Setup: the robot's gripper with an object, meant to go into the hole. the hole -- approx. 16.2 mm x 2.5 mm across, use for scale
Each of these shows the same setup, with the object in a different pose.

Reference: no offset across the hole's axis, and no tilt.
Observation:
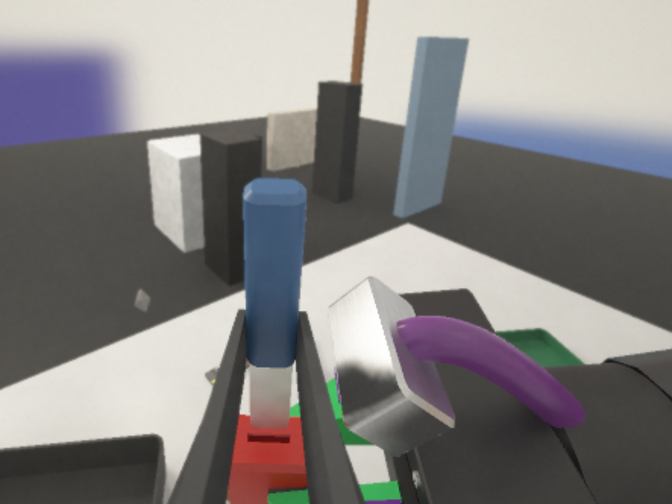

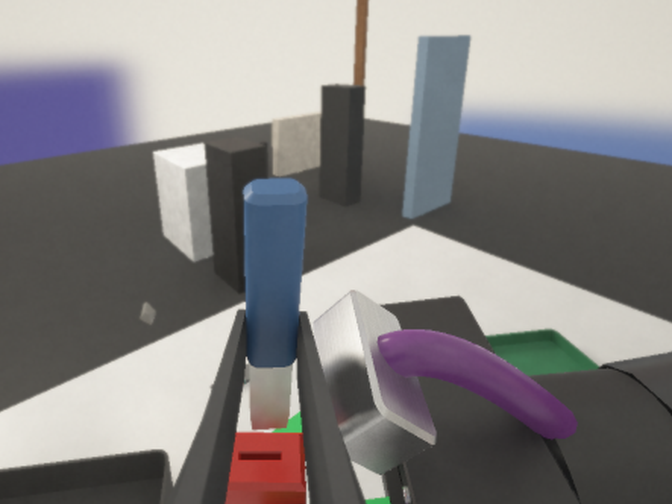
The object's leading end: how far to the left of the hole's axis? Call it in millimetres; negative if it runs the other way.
-4.2

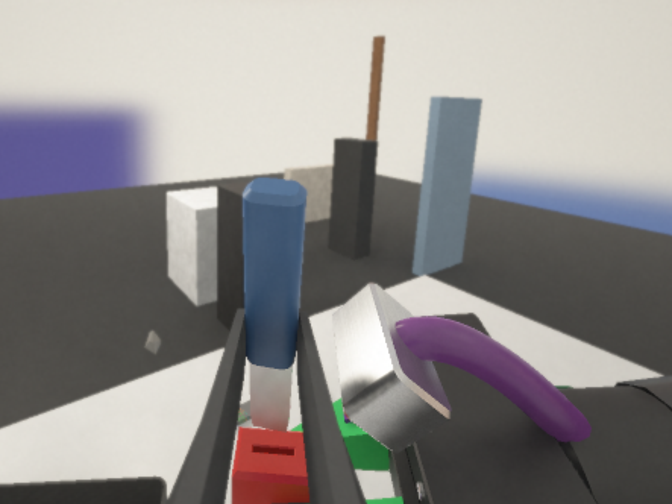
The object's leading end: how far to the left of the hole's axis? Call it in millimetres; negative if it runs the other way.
1.8

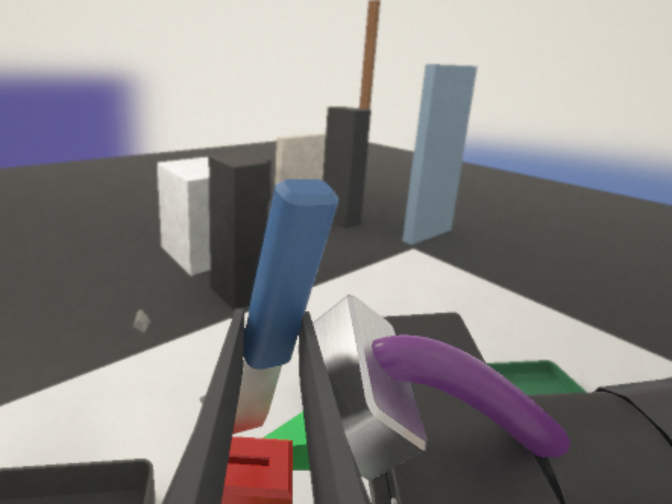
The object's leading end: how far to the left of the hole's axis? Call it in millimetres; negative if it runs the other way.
0.5

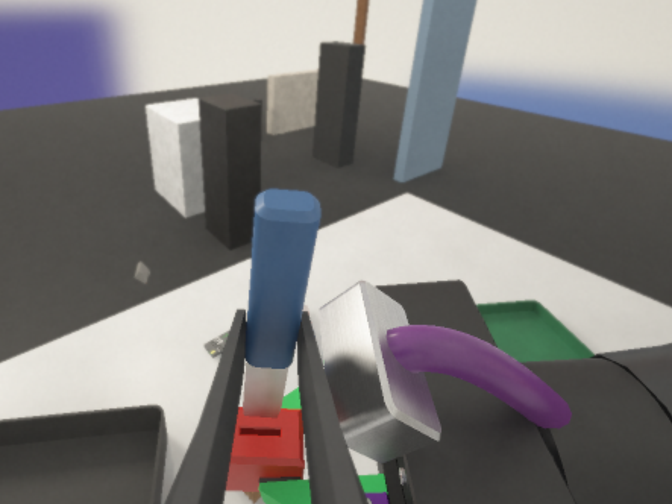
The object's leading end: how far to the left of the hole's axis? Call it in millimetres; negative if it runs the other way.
-0.1

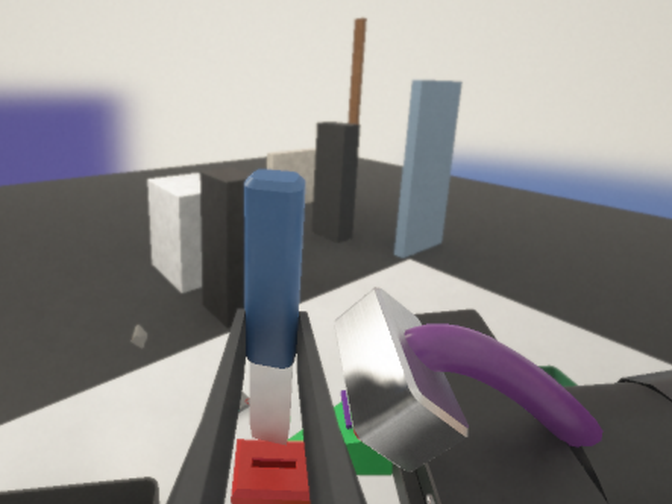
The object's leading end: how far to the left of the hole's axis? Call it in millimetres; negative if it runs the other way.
2.2
